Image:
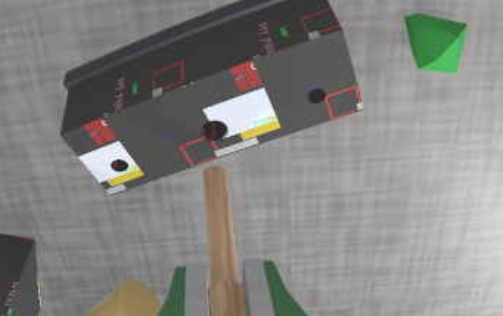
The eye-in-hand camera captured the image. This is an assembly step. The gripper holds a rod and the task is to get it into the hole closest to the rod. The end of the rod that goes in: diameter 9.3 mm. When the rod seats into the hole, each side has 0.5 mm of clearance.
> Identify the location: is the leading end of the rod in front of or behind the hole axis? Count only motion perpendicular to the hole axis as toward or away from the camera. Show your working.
Tip at (214, 173), hole at (214, 131)
Gap along the axis ≈ 11.0 mm
Pushed straight in, it lands at (212, 153)
Its miss has a component of 21.9 px away from the viewer
Scale that way ≈ 1.83 px/mm
Offset = 21.9 / 1.83 = 12.0 mm
So: Behind

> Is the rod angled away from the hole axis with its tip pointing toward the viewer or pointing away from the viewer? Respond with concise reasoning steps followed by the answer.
Tip at (214, 173)
50 mm back along its center line: (225, 287)
If it were straight, that would be at (227, 283)
The difference has a component of 4.6 px away from the viewer
At about 1.54 px/mm, that's 4.6 / 1.54 = 3.0 mm
Its rear end leans asin(3.0 / 50) = 3° that way, so its tip points toward the viewer
So: Toward

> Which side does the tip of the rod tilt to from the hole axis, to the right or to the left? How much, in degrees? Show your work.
Tip at (214, 173)
50 mm back along its center line: (225, 287)
If it were straight, that would be at (227, 283)
The difference has a component of 2.4 px to the left
At about 2.99 px/mm, that's 2.4 / 2.99 = 0.8 mm
Its rear end leans asin(0.8 / 50) = 1° that way, so its tip points to the right
So: 1° right
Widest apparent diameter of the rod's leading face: 24 px
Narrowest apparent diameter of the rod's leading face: 15 px
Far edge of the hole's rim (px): (215, 140)
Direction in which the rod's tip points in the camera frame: [-0.08, -0.80, 0.59]
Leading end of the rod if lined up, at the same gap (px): (216, 151)
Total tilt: 4°
